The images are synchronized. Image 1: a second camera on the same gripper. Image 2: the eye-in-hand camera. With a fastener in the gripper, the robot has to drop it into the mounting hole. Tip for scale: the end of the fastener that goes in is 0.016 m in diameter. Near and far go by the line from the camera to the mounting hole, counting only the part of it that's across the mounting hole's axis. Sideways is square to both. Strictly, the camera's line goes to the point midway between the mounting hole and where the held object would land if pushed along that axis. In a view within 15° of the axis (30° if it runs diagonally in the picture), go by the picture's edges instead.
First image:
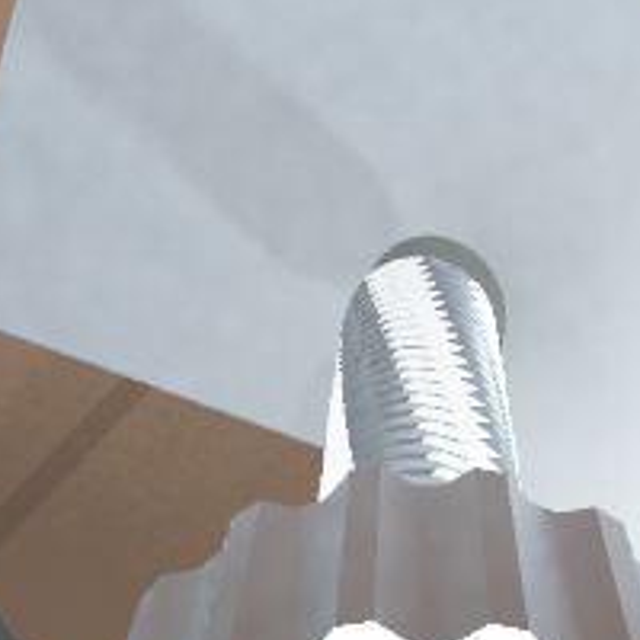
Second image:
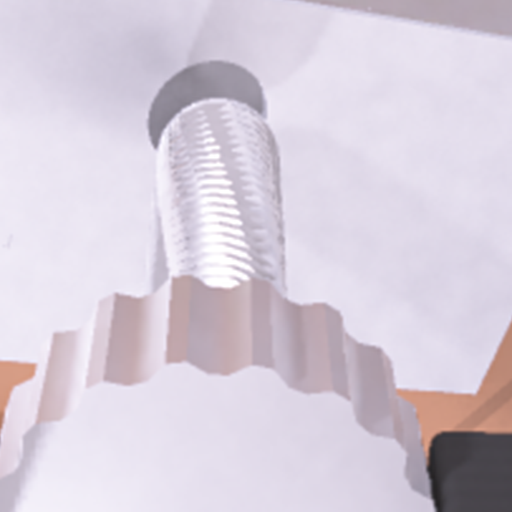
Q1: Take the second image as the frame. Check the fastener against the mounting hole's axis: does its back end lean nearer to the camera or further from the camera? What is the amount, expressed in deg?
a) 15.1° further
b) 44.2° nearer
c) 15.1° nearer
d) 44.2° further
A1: c

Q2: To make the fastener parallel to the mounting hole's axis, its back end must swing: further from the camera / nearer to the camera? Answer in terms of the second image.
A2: further

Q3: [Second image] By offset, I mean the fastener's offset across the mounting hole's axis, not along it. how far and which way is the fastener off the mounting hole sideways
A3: 1 mm left

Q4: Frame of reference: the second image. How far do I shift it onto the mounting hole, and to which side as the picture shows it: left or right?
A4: 1 mm to the right

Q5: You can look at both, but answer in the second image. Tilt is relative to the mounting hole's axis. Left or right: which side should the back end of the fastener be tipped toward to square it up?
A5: Right

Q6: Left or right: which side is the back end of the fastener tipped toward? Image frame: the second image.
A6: Left

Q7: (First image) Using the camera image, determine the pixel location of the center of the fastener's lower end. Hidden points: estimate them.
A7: [418, 329]

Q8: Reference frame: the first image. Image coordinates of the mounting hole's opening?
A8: [431, 313]

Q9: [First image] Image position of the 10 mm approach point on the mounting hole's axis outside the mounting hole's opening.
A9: [407, 329]

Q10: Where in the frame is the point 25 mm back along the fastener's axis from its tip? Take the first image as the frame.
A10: [419, 430]

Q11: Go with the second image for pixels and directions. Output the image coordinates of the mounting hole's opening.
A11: [208, 118]

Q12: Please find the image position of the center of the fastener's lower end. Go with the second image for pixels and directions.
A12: [218, 154]

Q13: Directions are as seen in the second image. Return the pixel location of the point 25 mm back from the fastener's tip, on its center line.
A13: [216, 236]

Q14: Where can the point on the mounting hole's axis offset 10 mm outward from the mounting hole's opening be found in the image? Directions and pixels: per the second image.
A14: [227, 157]

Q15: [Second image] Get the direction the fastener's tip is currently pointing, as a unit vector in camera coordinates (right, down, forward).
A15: [0.01, -0.59, 0.81]

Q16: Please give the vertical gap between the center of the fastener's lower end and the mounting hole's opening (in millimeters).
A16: 9

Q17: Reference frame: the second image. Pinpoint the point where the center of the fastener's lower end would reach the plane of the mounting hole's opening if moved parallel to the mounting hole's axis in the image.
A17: [201, 118]

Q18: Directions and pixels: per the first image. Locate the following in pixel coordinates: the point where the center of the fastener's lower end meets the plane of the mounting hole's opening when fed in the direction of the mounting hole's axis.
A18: [440, 314]
